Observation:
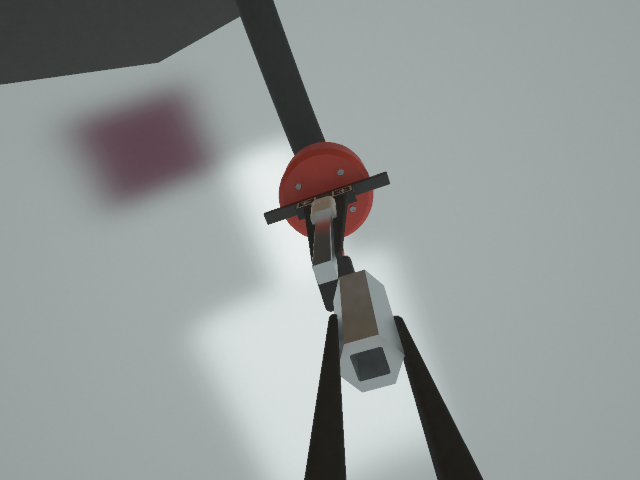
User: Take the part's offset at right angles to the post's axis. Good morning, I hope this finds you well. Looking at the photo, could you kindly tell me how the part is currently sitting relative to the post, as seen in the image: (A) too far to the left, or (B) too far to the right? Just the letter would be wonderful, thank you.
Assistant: B
